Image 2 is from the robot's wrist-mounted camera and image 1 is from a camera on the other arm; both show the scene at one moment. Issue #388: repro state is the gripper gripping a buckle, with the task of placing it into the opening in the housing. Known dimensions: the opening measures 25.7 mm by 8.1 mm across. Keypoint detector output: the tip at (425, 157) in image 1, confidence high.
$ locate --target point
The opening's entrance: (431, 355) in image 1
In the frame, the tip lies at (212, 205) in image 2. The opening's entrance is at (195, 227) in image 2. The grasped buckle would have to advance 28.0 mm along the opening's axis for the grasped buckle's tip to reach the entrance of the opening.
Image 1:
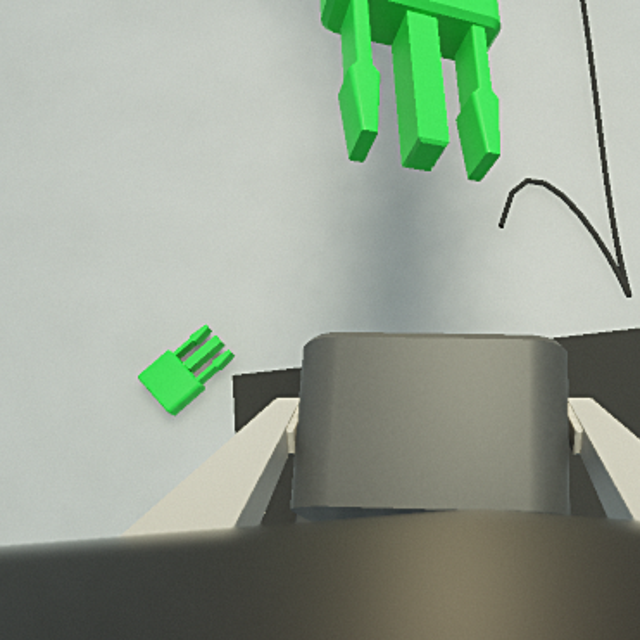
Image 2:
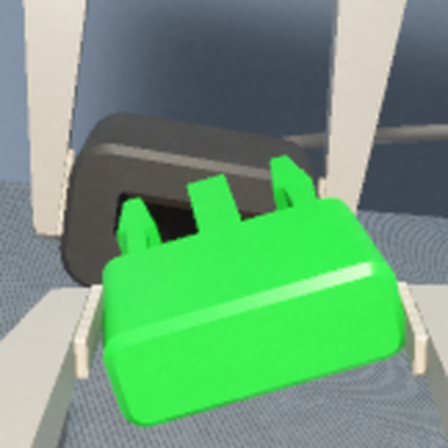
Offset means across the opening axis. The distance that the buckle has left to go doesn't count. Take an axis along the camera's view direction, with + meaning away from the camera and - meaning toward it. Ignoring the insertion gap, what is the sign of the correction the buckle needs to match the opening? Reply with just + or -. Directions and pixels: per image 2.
+

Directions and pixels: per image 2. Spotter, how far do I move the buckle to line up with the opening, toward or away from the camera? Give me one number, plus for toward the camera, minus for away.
-12.0 mm

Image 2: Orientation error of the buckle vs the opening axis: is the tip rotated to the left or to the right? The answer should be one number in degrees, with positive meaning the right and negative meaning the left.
-7

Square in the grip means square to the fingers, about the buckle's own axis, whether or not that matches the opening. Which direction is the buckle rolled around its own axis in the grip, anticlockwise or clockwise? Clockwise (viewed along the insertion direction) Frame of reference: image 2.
anticlockwise

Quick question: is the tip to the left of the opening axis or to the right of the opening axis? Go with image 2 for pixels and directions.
right

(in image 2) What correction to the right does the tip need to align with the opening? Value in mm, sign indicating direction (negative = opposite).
-2.1

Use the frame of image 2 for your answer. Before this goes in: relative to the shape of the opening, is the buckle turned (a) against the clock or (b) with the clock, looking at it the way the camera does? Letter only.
a

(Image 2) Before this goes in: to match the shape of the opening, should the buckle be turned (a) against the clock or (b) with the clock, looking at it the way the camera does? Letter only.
b
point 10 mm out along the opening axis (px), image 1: (433, 297)
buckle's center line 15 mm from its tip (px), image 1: (417, 75)
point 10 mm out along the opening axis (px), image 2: (193, 247)
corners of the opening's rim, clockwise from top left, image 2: (119, 190), (279, 216), (270, 264), (112, 238)
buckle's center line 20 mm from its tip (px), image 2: (228, 255)
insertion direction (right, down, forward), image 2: [0.00, -0.36, 0.93]
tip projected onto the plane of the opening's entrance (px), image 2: (216, 155)
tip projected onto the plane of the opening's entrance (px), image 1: (418, 326)

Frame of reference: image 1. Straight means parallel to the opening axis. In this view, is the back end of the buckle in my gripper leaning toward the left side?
Yes
